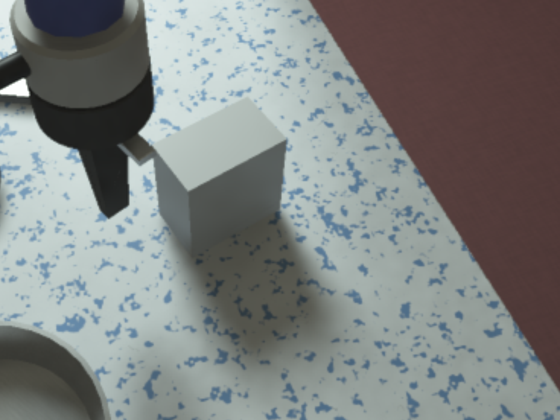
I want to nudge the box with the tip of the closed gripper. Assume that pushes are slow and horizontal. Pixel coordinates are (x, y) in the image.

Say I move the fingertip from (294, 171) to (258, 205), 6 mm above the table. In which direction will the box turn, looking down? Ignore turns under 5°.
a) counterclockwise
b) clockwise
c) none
b
